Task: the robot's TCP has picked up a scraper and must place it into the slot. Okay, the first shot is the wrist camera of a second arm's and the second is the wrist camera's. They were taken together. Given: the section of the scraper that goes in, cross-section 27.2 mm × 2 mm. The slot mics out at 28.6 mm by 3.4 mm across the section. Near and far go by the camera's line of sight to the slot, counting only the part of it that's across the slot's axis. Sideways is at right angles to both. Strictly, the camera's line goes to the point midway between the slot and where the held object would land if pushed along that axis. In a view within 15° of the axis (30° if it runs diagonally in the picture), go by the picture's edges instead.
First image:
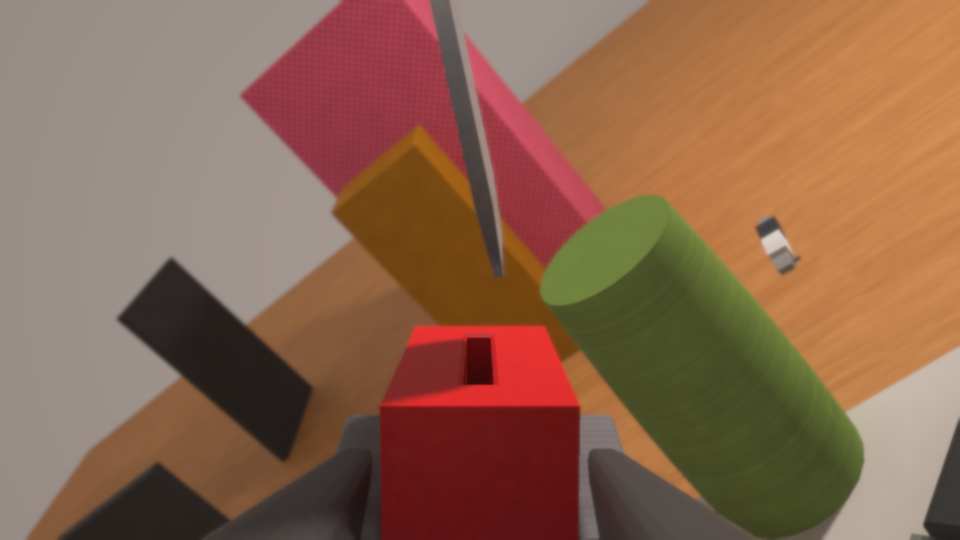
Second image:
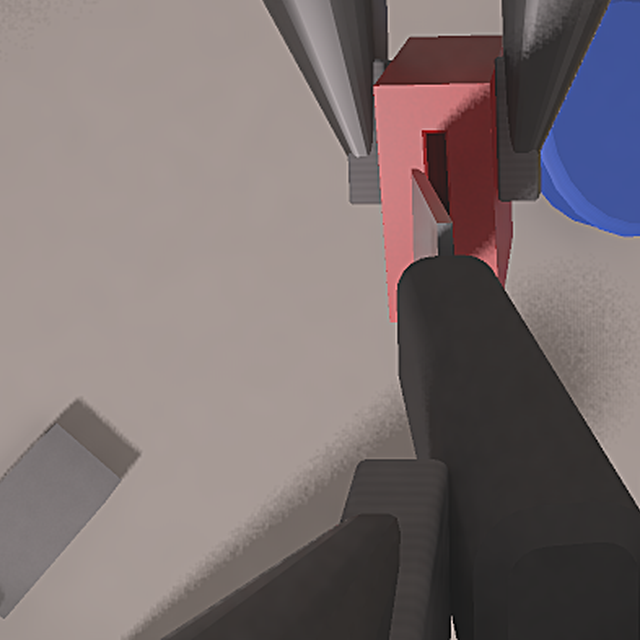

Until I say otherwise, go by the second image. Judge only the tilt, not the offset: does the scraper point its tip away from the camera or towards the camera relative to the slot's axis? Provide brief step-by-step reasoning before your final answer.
Tip at (416,248)
50 mm back along its center line: (448,332)
If it were straight, that would be at (367,380)
The difference has a component of 66.9 px towards the camera
At about 7.24 px/mm, that's 66.9 / 7.24 = 9.2 mm
Its back end leans asin(9.2 / 50) = 11° that way, so its tip points away from the camera
Final answer: Away
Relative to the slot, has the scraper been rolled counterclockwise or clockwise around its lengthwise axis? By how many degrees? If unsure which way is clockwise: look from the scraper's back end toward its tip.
Clockwise, 2 deg
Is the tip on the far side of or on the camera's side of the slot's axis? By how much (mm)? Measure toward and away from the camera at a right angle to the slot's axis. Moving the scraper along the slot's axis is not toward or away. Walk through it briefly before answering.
The second image: tip at (416,248), slot at (439,213)
The first image: tip at (498,252), slot at (478,355)
Let g be the gap along the axis, d the offset away from the second image's camera, and s the offset to the right in the second image
s ≈ -1.7 mm
In the second image it looks 6.6 mm out along the axis: 0.32 g + 0.95 d + 0.01 s = 6.6
In the first image it looks 13.0 mm out along the axis: 0.98 g + 0.2 d + 0.08 s = 13.0
Solving: g = 12.9 mm, d = 2.6 mm
Final answer: Far side, 2.6 mm
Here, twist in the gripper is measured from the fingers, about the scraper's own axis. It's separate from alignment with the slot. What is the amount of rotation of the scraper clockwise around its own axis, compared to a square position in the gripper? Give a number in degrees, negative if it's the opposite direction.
-1
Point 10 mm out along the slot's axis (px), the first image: (478,276)
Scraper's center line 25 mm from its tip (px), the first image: (455,51)
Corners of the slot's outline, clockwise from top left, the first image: (466,333), (490,333), (494,383), (462,383)
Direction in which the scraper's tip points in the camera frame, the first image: [0.21, 0.95, 0.22]
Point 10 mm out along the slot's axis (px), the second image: (433,232)
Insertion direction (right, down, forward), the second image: [0.04, -0.30, 0.95]
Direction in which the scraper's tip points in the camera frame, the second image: [-0.17, -0.17, 0.97]
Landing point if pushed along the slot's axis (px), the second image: (425,223)
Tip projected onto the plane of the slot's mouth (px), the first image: (498,352)
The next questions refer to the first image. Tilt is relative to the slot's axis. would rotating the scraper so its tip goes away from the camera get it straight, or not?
no
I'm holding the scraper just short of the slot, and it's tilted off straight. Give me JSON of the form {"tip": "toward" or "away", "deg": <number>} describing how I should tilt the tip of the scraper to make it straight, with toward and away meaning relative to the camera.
{"tip": "toward", "deg": 7}
